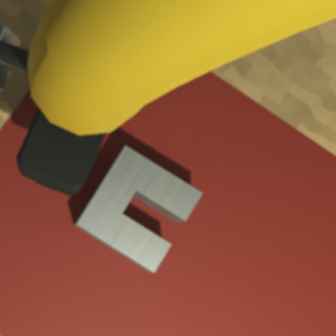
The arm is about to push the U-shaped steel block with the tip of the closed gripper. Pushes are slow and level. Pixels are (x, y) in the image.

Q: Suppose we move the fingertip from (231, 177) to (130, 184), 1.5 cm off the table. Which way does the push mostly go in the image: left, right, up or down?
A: left

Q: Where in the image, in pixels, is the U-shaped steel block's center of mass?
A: (132, 207)

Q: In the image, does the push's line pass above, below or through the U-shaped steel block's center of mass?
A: Above it

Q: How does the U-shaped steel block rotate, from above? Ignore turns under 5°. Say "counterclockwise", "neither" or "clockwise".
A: counterclockwise
